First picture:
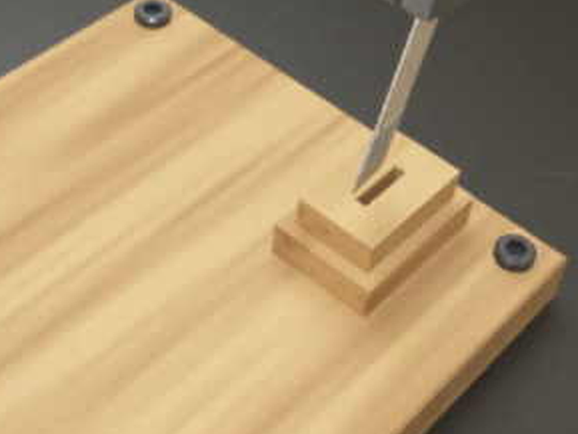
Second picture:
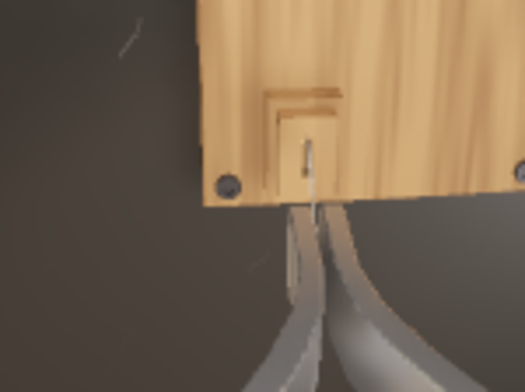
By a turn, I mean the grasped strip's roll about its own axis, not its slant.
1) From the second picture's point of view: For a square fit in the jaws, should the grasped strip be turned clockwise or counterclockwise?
Clockwise
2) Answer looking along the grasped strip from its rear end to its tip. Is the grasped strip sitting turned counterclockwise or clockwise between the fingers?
Counterclockwise
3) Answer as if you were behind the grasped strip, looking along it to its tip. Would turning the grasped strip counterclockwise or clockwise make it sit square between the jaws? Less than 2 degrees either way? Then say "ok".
Clockwise
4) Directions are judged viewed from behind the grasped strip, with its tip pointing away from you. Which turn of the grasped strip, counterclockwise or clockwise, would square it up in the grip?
Clockwise
